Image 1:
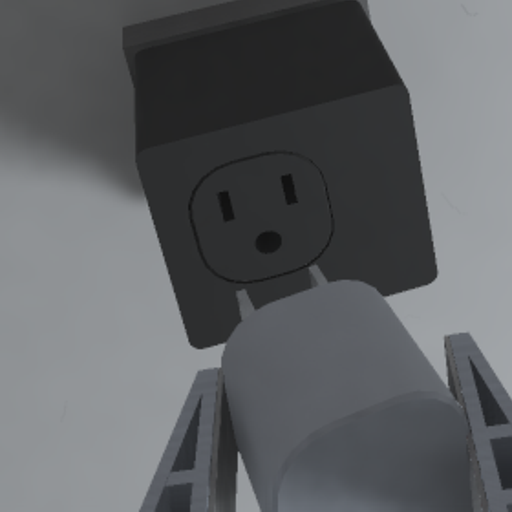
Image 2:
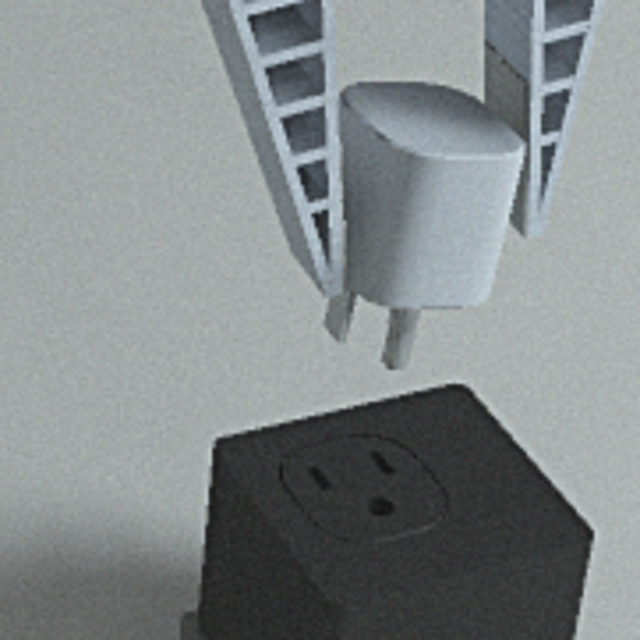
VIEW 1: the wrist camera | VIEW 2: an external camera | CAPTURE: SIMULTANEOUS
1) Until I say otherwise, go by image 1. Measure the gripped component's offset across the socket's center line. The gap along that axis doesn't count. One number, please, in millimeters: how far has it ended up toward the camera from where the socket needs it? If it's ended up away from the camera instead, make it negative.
+1.0 mm
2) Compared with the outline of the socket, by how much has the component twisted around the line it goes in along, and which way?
Clockwise, 3°.
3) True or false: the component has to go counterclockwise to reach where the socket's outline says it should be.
True.
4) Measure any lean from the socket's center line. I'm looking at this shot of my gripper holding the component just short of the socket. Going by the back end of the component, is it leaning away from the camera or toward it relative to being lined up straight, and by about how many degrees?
Toward the camera, 6°
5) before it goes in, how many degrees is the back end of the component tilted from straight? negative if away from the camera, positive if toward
+6°
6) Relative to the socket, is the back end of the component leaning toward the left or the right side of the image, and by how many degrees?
Toward the right side, 10 degrees
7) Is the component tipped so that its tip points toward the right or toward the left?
Its tip points toward the left.
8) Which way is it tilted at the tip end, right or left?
left
